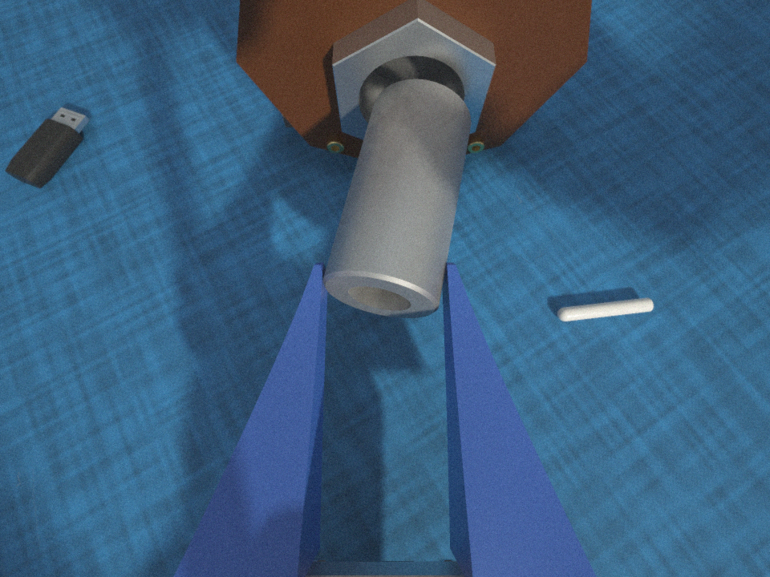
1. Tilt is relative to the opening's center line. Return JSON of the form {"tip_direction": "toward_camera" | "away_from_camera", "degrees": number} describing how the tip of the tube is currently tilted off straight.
{"tip_direction": "away_from_camera", "degrees": 2}
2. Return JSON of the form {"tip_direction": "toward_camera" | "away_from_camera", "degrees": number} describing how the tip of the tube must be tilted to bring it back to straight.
{"tip_direction": "toward_camera", "degrees": 2}
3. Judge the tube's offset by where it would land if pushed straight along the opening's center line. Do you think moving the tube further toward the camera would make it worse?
No
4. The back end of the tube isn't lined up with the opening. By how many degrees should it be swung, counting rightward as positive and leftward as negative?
+12°
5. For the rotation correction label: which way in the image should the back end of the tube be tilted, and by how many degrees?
Right, 12°
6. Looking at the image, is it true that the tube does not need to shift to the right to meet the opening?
Yes
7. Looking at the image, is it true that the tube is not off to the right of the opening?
No
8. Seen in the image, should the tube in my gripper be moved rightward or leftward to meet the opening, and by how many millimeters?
Leftward, 3.0 mm
